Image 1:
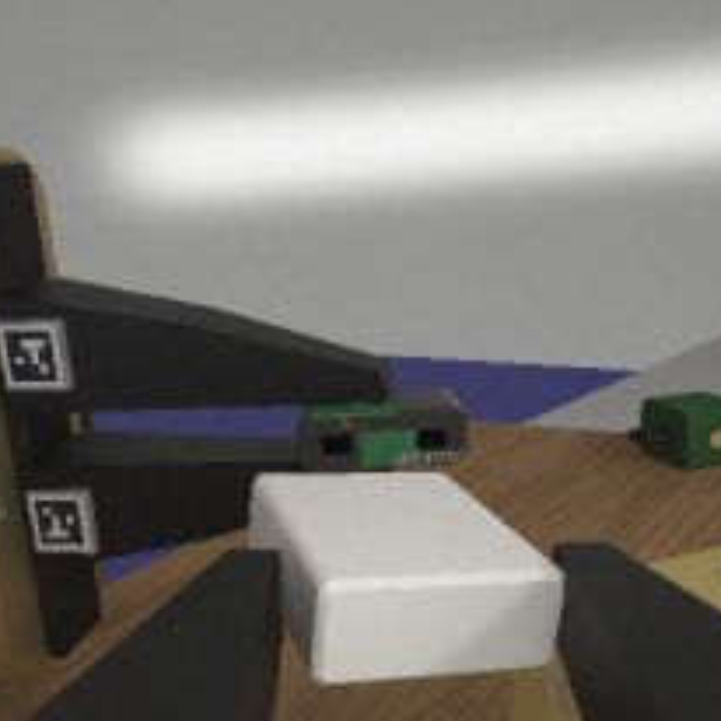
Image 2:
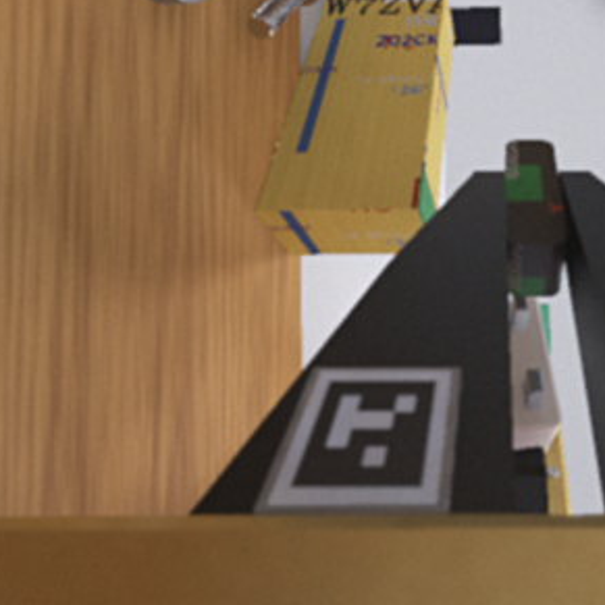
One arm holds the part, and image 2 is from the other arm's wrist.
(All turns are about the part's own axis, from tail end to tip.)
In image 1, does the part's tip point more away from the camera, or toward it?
Away

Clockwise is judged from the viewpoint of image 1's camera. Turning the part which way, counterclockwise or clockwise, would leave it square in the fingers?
Counterclockwise

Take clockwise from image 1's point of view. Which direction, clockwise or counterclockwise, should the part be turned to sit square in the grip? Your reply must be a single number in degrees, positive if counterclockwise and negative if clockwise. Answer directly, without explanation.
7
